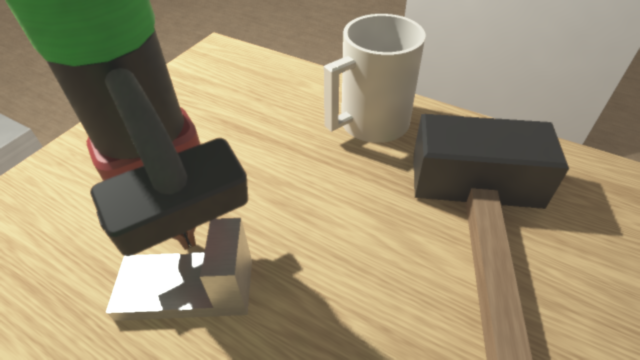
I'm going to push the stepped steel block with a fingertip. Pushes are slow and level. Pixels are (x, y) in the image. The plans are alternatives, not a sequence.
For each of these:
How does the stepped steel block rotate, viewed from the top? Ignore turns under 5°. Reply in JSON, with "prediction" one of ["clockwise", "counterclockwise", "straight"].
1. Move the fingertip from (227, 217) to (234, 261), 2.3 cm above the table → {"prediction": "clockwise"}
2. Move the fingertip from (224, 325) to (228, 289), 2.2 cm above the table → {"prediction": "counterclockwise"}
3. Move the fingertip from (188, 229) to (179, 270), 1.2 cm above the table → {"prediction": "counterclockwise"}
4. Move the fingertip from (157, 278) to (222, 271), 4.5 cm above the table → {"prediction": "counterclockwise"}
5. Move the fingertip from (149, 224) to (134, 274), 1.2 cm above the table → {"prediction": "counterclockwise"}
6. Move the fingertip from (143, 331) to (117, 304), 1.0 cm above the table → {"prediction": "clockwise"}
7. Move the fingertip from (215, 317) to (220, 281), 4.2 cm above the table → {"prediction": "counterclockwise"}
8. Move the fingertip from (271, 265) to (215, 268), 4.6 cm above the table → {"prediction": "clockwise"}
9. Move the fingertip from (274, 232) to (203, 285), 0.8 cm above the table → {"prediction": "clockwise"}
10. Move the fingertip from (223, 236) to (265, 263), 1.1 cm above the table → {"prediction": "clockwise"}
